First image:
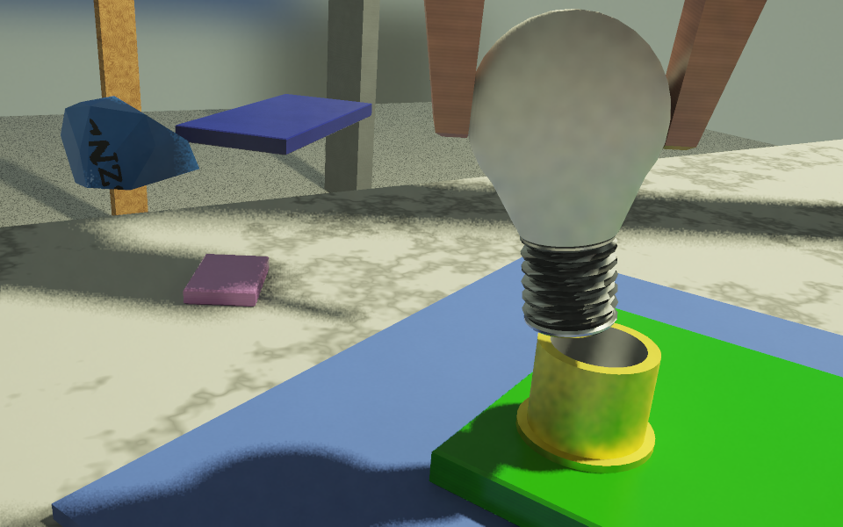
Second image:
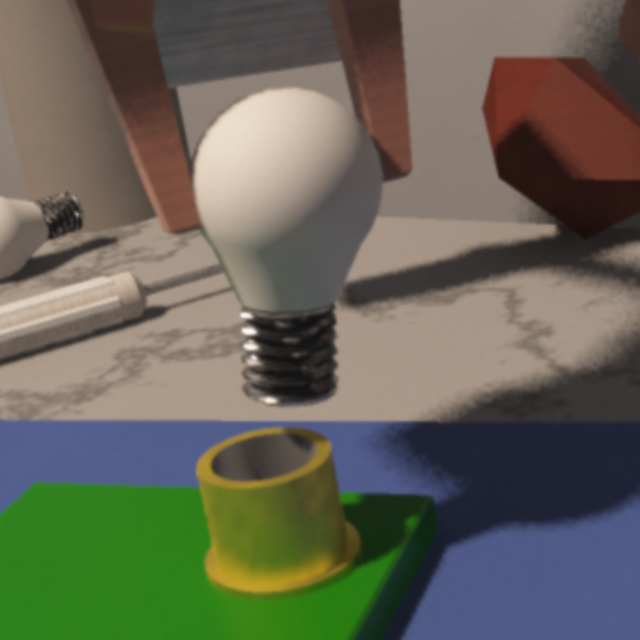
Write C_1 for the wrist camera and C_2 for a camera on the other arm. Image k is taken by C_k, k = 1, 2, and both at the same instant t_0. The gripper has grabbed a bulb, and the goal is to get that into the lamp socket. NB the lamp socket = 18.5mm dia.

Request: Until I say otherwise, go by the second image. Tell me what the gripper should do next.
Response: Tilt the bulb's top 8.8 deg left, pivoting on its bottom. Shift the bulb 6.7 mm left and 7.5 mm to the near side. Then slide it straight in.
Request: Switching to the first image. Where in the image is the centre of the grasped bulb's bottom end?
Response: (569, 318)
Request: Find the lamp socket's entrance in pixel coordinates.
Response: (598, 344)
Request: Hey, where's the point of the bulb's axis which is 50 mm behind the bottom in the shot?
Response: (564, 30)
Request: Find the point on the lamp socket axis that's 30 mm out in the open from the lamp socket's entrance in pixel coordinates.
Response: (624, 193)
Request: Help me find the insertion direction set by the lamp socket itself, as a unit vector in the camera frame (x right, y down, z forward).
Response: [-0.07, 0.93, 0.36]
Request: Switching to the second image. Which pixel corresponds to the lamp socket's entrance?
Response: (263, 456)
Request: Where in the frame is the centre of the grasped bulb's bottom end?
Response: (290, 391)
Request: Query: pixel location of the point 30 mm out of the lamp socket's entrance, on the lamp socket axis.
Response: (230, 292)
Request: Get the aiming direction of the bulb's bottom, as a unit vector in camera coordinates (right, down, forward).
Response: [0.05, 0.97, 0.23]
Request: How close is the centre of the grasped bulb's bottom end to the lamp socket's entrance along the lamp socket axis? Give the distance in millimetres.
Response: 7.8 mm
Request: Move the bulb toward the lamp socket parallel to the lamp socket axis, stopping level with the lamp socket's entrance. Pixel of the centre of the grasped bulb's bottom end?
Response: (298, 432)
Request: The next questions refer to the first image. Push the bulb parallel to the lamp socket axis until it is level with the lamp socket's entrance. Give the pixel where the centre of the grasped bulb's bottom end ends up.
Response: (563, 357)
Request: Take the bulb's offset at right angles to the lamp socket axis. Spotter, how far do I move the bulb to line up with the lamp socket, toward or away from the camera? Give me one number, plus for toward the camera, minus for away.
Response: -8.2 mm
